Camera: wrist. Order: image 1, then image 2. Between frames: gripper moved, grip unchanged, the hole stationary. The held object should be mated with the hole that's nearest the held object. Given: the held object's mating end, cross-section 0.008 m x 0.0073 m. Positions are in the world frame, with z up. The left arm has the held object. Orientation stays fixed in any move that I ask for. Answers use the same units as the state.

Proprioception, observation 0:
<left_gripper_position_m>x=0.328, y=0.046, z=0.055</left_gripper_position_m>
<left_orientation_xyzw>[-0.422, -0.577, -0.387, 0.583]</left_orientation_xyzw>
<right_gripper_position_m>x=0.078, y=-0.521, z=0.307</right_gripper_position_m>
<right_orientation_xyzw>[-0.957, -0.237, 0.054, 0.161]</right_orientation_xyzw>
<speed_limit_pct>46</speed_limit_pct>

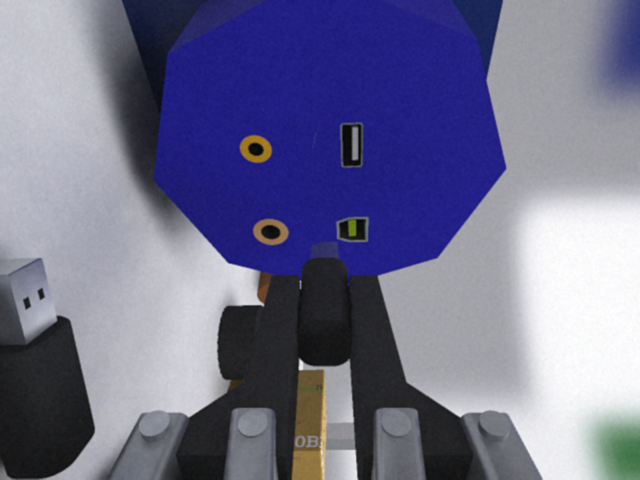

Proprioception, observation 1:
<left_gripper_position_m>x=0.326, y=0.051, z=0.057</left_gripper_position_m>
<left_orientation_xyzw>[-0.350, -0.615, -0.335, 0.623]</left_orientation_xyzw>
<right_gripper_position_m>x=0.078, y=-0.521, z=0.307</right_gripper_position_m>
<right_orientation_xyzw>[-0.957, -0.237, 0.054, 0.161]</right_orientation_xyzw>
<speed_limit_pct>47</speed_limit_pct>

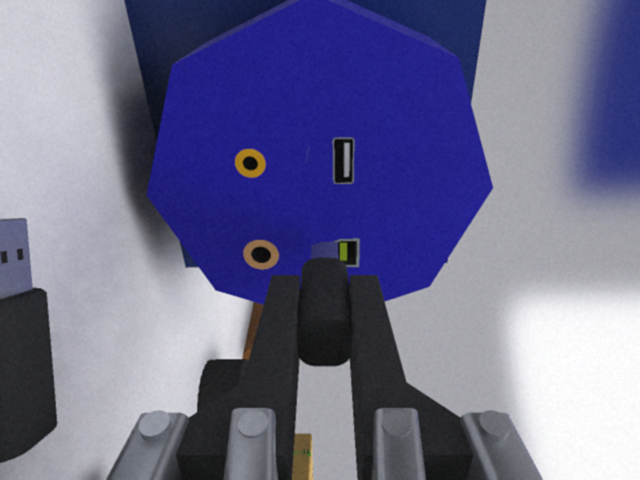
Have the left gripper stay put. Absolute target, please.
x=0.326, y=0.051, z=0.057
